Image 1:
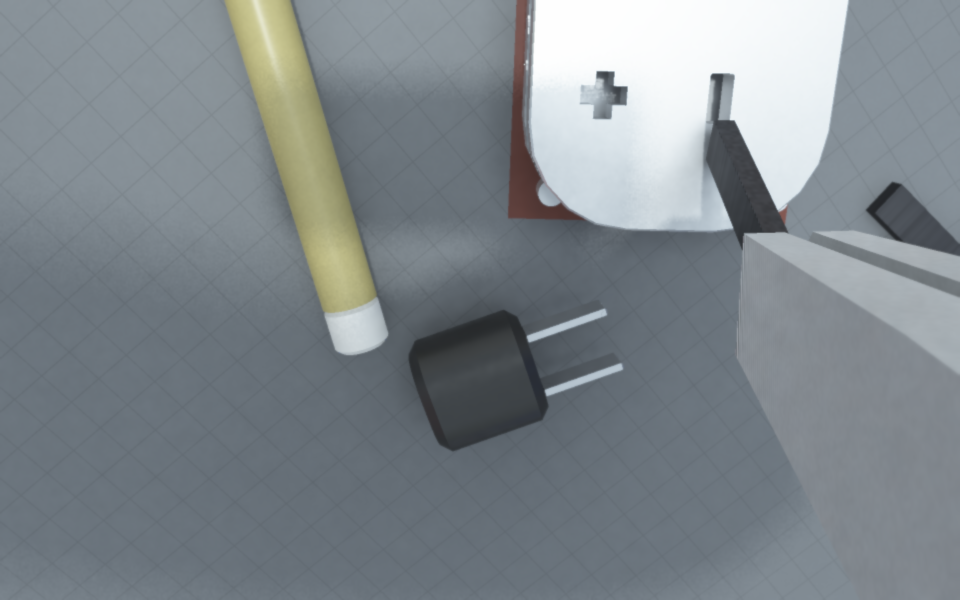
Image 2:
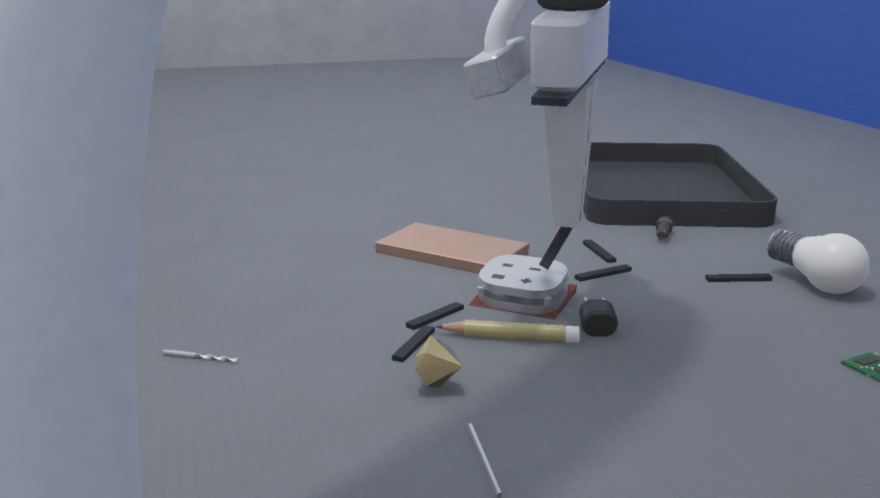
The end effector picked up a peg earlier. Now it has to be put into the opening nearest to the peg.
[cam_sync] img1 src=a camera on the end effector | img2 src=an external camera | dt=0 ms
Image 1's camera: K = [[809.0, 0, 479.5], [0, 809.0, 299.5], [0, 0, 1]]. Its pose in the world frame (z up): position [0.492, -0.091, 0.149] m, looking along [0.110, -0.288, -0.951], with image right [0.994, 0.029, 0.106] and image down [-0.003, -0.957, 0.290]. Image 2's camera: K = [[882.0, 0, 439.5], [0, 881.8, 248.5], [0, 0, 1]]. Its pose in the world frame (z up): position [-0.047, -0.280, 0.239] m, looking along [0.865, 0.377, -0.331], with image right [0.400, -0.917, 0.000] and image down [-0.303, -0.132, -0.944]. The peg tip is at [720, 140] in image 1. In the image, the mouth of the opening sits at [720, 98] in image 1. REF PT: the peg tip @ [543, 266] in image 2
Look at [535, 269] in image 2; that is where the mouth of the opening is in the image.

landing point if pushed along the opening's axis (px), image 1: [714, 138]
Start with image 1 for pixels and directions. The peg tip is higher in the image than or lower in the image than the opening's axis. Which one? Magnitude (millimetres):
lower, 7 mm
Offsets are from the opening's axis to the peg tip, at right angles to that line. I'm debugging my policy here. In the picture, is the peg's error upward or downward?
Downward
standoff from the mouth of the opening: 4 mm
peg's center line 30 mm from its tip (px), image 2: [562, 235]
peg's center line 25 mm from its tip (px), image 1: [758, 228]
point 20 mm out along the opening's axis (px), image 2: [535, 244]
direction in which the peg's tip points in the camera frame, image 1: [-0.02, -0.69, 0.73]
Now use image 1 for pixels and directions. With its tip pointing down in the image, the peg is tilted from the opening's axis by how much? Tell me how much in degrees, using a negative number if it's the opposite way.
-25.5
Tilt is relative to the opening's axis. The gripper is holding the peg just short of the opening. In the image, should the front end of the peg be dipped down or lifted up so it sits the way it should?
down
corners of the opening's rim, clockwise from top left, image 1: [710, 72], [735, 73], [729, 124], [705, 123]
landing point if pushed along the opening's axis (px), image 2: [543, 270]
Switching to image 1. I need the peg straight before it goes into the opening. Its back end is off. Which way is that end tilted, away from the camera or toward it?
Away from the camera.
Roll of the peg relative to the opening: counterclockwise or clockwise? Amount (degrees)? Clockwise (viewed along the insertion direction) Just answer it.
counterclockwise, 3.1 deg
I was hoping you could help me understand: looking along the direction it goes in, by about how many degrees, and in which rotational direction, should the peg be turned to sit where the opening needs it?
3.1° clockwise
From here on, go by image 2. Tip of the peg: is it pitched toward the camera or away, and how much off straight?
Away, 7.1°
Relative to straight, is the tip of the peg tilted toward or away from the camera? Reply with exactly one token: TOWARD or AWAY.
AWAY
